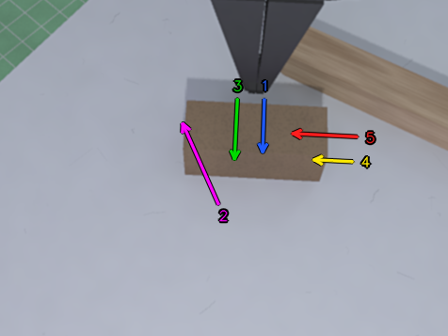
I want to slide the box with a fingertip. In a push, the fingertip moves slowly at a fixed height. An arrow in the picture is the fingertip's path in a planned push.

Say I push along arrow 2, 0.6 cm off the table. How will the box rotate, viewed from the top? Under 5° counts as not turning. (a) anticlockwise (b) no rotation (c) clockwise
c
